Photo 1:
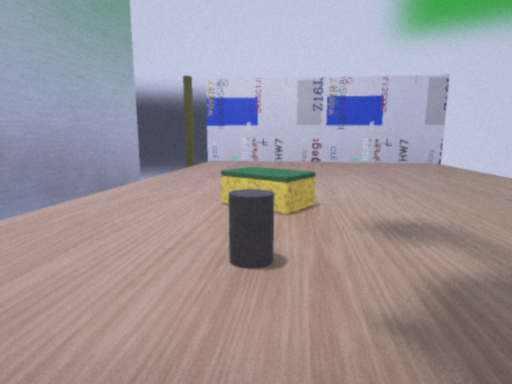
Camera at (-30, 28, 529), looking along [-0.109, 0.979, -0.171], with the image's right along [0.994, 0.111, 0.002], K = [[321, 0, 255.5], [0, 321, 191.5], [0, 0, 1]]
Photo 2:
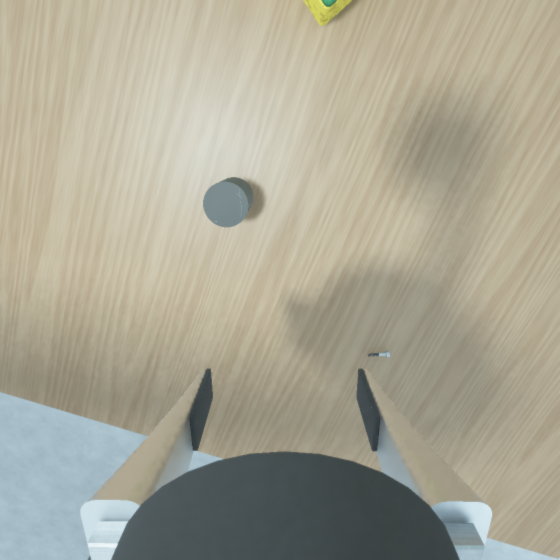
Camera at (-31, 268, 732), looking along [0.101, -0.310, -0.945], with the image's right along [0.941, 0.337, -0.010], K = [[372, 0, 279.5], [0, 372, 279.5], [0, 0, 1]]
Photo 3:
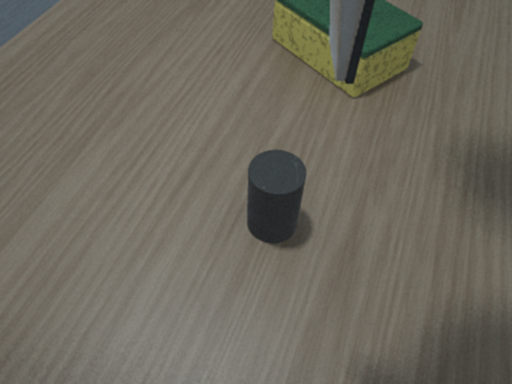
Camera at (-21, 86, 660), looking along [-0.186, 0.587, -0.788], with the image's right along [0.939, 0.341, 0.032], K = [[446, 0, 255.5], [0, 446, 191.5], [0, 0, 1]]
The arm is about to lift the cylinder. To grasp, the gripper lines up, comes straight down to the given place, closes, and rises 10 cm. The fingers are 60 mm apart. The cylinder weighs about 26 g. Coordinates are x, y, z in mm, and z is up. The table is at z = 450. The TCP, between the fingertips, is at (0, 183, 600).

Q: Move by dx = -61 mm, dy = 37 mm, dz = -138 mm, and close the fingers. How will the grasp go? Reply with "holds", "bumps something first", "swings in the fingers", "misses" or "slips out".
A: holds

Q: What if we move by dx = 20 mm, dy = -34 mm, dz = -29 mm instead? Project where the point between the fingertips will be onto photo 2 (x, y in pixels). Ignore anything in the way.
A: (297, 414)

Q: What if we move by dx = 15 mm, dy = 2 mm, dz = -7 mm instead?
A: (318, 380)

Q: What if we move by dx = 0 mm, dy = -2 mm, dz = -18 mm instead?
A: (282, 363)

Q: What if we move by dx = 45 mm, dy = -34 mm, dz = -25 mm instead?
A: (343, 432)
